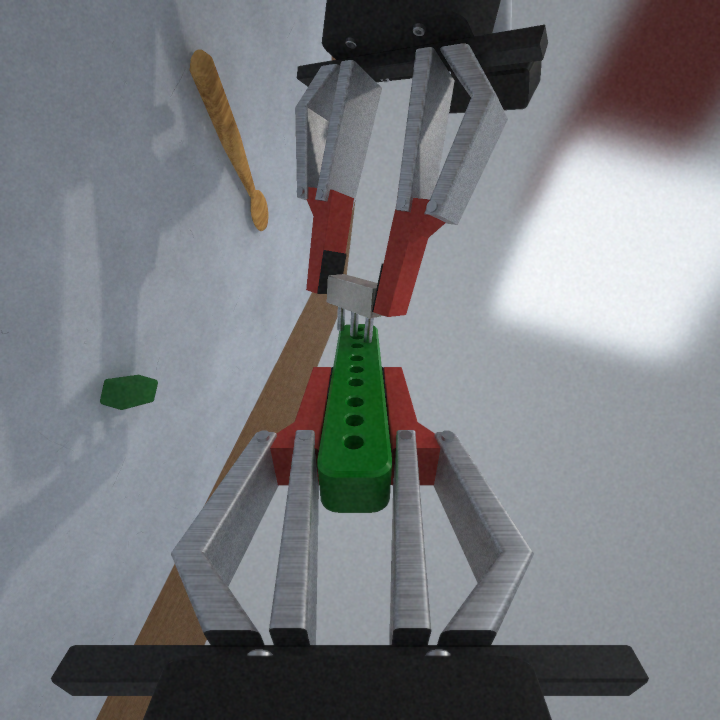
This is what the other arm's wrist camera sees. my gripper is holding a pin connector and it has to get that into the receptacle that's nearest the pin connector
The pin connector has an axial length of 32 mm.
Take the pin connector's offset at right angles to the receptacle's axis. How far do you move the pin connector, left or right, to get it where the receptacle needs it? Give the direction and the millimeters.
2.3 mm right
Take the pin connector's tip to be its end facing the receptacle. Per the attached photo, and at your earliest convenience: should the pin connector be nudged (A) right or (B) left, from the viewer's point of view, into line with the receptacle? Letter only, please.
A
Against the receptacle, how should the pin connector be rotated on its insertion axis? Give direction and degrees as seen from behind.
Clockwise 44°
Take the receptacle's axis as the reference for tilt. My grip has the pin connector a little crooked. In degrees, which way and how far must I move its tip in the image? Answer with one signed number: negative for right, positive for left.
-4°
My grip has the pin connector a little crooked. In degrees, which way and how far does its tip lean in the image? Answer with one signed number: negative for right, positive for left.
4°
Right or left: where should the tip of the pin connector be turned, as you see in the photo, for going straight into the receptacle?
right
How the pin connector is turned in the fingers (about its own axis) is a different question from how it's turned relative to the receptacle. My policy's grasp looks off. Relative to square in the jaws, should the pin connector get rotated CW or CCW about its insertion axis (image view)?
CCW
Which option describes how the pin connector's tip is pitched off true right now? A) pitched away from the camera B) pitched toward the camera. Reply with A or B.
B
